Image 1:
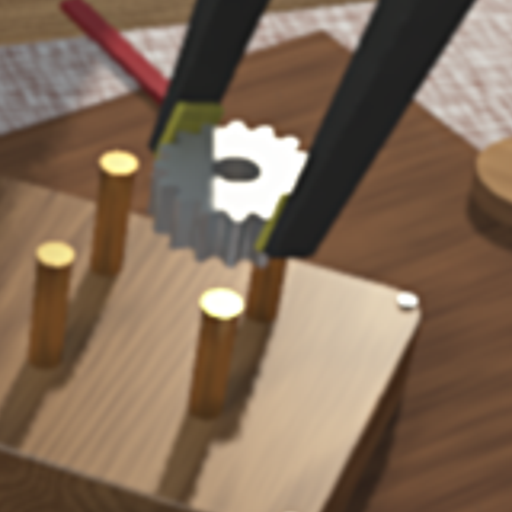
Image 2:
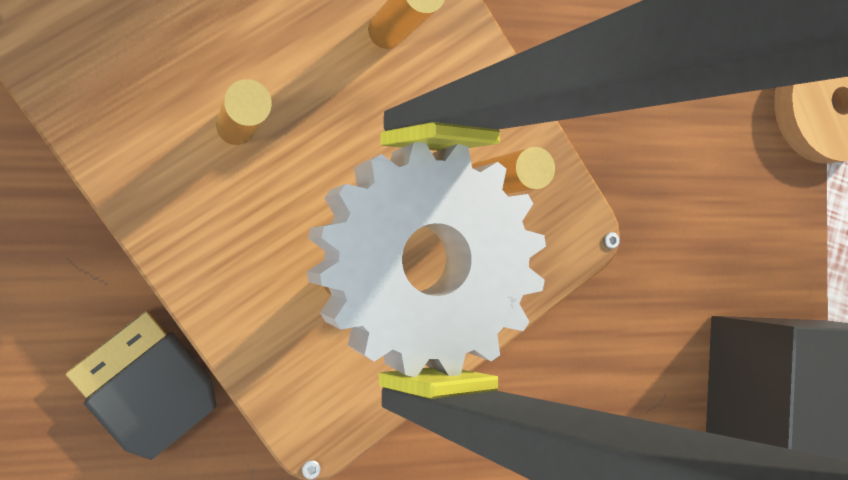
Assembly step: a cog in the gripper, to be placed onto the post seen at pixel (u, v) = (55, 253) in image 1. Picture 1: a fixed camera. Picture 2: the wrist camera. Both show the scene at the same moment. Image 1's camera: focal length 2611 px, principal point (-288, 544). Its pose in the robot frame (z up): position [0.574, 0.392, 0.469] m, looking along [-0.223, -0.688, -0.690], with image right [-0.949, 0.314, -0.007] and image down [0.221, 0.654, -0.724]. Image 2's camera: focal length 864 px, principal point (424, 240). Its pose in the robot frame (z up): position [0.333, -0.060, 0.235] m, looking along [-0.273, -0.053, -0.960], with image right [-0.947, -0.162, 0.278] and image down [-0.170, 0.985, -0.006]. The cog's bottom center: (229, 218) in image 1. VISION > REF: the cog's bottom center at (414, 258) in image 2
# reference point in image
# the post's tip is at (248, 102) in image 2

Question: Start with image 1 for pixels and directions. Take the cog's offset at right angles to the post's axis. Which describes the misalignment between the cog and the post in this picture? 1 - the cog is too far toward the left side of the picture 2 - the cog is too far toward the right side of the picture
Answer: 2

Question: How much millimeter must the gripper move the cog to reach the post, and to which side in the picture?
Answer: 41.9 mm to the left

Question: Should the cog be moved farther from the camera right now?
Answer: Yes

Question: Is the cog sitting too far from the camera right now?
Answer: No

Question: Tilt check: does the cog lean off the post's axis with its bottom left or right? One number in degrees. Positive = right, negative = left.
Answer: 0.0
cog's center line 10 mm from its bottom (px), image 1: (234, 185)
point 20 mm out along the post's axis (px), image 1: (62, 190)
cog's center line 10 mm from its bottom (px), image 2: (429, 259)
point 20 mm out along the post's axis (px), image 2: (257, 84)
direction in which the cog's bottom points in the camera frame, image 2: [-0.28, 0.01, 0.96]
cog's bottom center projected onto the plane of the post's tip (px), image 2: (387, 256)
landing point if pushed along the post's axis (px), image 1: (218, 286)
